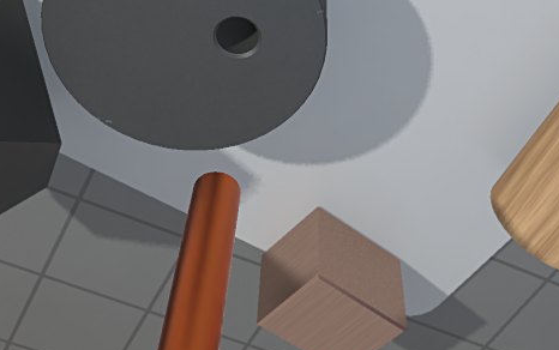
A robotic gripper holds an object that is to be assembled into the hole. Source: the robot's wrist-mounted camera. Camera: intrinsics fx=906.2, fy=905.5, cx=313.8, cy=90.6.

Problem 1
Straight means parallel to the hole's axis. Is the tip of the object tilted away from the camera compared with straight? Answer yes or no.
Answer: yes

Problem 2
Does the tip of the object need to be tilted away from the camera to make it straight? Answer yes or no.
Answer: no

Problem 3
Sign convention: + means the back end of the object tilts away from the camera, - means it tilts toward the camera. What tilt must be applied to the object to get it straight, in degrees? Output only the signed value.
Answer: +5.6
